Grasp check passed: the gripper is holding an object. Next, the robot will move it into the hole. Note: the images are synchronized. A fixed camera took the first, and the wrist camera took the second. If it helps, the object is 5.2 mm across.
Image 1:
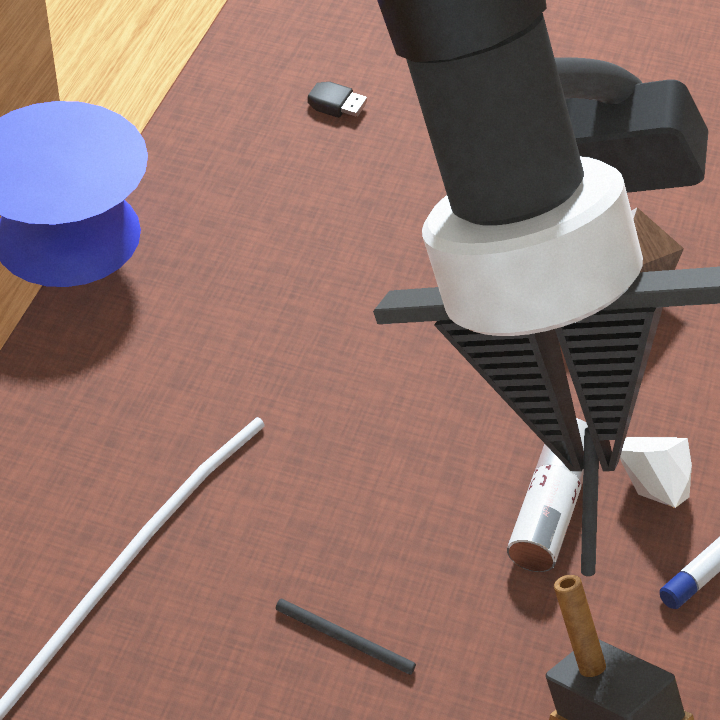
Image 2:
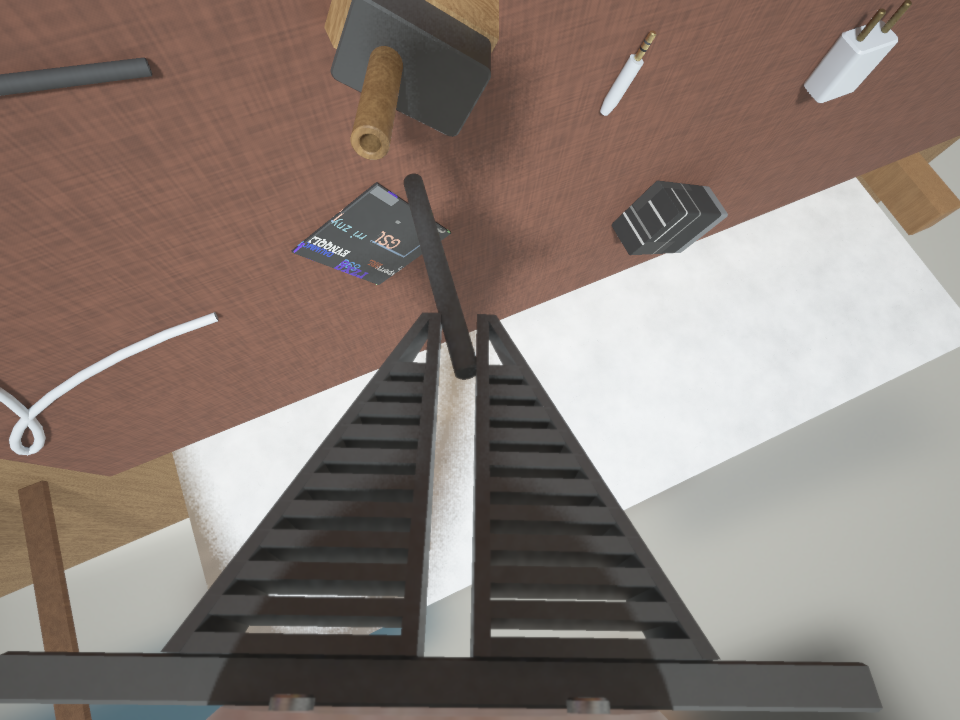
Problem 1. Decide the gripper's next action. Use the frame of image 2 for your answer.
Tilt the object's back end 14° to the left and 5° further from the camera, pivoting on its tip. Move the object 12.5 mm to the left and 1.6 mm nearer to the camera. Then slide it straight in.
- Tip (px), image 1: (588, 572)
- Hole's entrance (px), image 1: (567, 582)
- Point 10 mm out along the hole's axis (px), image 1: (560, 560)
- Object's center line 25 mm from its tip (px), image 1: (589, 516)
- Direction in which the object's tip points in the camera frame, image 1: [0.05, 0.85, 0.53]
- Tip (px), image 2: (412, 181)
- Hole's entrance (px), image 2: (369, 144)
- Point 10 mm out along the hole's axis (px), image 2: (365, 168)
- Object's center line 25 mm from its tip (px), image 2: (431, 246)
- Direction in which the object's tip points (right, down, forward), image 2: [-0.25, -0.81, 0.53]
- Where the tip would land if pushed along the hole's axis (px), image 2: (415, 160)
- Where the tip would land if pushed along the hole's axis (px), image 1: (593, 591)
